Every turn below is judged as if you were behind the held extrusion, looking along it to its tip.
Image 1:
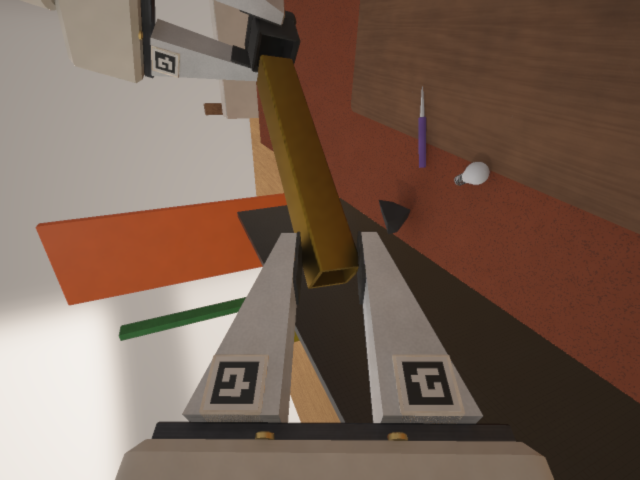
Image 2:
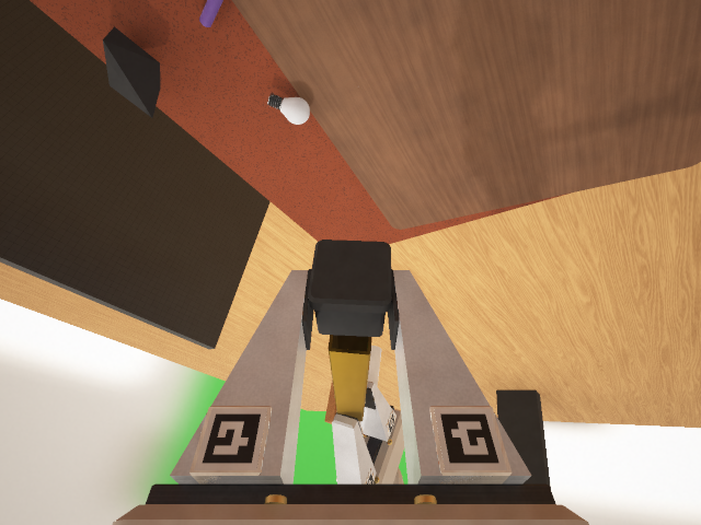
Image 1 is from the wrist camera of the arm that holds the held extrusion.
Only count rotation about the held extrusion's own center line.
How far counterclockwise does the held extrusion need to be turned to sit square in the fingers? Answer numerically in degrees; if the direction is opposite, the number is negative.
19
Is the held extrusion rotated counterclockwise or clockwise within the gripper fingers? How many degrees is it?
Clockwise, 19 deg
